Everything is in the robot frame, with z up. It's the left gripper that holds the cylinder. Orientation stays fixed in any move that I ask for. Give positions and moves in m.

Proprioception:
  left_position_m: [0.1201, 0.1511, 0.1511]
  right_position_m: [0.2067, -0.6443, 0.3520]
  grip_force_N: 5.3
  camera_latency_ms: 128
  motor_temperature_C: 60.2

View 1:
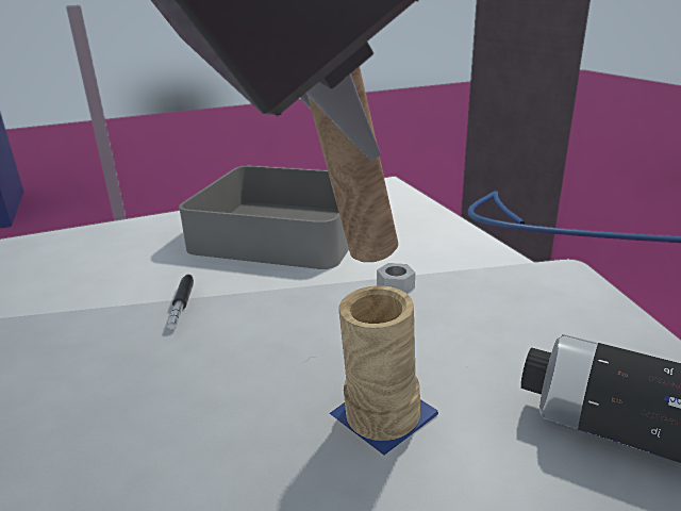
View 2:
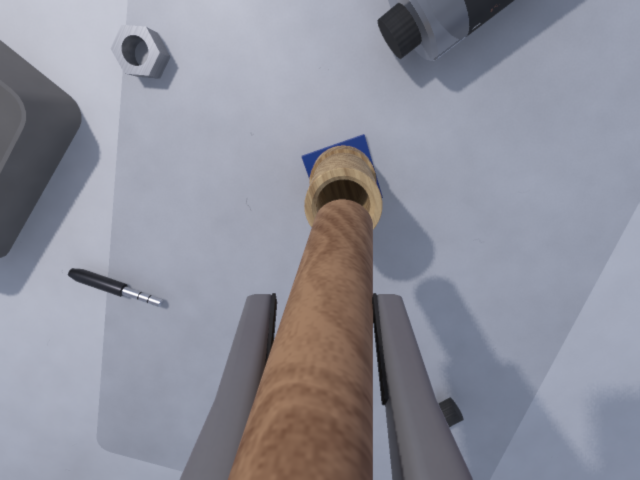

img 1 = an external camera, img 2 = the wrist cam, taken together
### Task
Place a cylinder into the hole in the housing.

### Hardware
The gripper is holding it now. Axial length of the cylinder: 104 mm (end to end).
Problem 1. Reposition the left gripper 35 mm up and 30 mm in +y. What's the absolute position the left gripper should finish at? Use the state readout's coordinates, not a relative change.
[0.1201, 0.1811, 0.1861]
